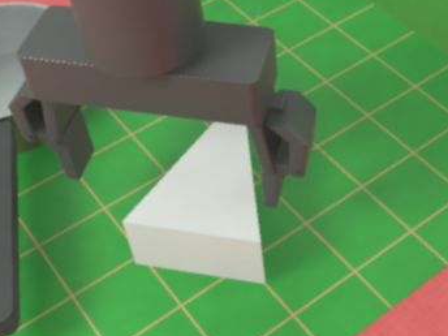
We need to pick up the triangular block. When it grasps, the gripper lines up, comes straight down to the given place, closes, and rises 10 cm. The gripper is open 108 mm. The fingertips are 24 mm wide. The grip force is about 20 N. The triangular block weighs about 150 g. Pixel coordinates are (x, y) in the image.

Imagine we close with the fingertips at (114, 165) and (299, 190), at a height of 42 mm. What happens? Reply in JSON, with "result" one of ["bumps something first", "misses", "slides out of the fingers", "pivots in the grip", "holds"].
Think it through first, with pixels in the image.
Way in: clear.
Between the pads: nothing. They close 3 mm short of it.
Answer: {"result": "misses"}
